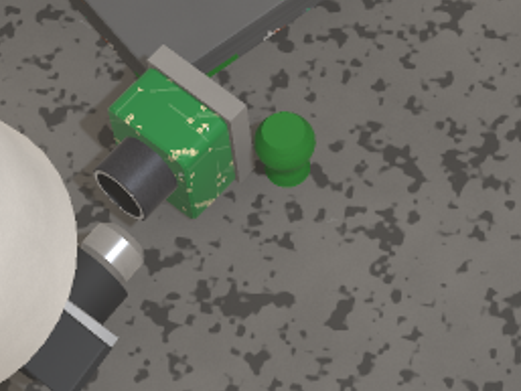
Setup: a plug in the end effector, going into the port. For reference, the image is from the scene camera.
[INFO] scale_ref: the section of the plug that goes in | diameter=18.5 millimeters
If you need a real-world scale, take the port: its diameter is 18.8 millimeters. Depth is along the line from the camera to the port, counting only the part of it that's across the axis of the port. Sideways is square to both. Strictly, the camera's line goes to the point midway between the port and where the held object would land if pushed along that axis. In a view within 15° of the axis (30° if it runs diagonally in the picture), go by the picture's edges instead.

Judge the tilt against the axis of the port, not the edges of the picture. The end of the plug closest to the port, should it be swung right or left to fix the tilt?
It should be swung right.
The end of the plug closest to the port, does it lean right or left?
It leans left.
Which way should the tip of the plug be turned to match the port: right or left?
Right
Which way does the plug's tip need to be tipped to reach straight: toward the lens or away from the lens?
Away from the lens, by 4.3°.
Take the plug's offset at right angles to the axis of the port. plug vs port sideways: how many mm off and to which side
11 mm, right
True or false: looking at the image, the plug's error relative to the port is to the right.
True
